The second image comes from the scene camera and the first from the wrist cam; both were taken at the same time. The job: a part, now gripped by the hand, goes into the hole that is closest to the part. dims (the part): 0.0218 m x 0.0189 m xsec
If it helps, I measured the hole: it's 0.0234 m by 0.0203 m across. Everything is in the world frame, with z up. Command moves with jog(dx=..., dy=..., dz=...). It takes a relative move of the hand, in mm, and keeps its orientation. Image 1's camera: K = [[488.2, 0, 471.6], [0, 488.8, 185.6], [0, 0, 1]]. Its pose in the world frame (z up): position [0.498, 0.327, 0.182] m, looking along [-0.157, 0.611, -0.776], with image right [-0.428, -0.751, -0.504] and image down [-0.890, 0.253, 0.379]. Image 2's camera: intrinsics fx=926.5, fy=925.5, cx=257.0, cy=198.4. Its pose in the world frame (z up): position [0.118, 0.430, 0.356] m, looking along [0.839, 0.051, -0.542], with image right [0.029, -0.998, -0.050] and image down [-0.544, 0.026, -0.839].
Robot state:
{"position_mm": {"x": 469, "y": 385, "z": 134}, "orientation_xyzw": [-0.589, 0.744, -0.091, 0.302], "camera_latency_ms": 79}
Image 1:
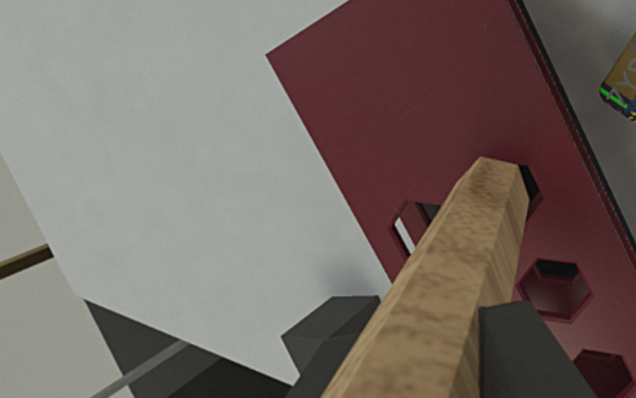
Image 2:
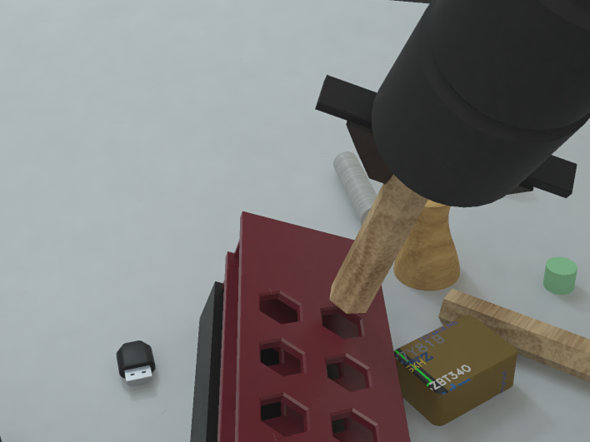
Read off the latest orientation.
[-0.589, 0.744, -0.091, 0.302]
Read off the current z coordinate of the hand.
134 mm
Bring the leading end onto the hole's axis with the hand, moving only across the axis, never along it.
jog(dx=-5, dy=0, dz=0)
